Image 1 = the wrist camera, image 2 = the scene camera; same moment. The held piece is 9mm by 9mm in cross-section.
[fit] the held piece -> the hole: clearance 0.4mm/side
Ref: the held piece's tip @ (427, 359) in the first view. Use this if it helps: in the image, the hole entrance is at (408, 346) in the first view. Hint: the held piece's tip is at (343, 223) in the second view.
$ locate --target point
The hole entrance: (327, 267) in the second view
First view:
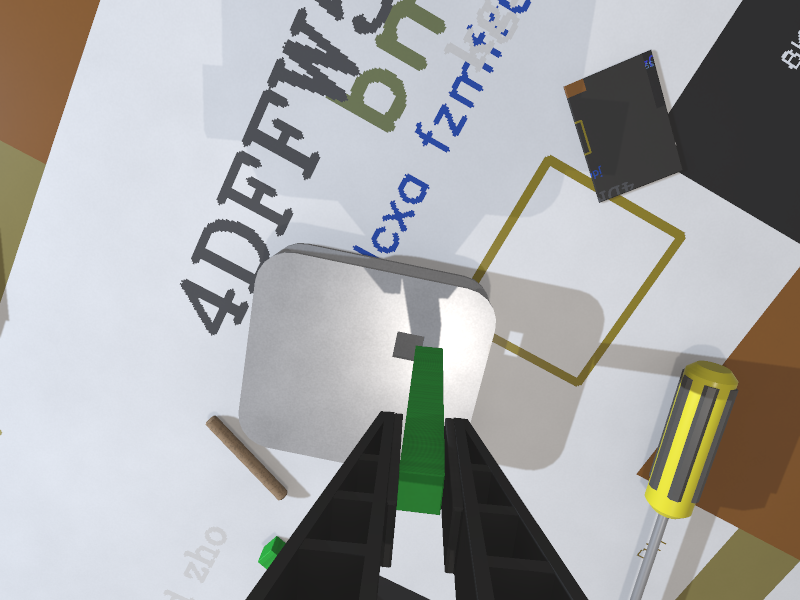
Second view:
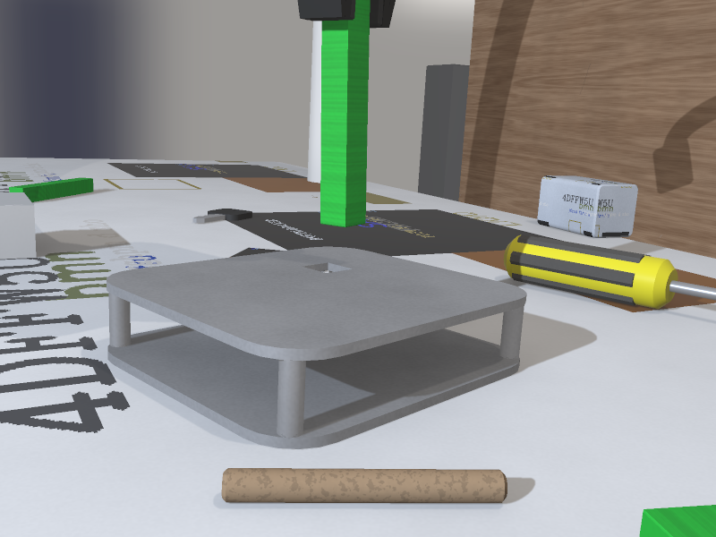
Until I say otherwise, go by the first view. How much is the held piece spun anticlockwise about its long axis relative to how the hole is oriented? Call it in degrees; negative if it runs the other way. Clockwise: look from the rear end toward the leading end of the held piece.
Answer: 7

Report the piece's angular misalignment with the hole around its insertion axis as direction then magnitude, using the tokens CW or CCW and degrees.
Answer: CCW 7

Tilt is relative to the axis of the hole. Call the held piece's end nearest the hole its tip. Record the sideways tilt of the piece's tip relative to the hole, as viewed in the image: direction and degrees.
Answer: Right, 2°

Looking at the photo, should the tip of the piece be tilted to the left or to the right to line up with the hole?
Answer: To the left.

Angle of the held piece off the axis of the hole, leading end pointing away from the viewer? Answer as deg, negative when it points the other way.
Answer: 1

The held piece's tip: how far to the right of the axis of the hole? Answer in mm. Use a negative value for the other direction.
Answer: 6.8

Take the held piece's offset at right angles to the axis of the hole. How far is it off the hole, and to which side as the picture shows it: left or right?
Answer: 6.8 mm to the right
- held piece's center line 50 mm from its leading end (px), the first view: (423, 433)
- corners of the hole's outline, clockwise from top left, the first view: (397, 331), (425, 336), (419, 362), (392, 356)
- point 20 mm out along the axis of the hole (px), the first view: (406, 369)
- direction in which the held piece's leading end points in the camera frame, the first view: [0.07, -0.25, 0.97]
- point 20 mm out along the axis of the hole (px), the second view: (330, 195)
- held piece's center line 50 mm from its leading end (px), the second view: (345, 37)
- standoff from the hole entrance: 11.5 mm
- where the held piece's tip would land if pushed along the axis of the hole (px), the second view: (341, 264)
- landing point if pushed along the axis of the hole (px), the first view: (427, 346)
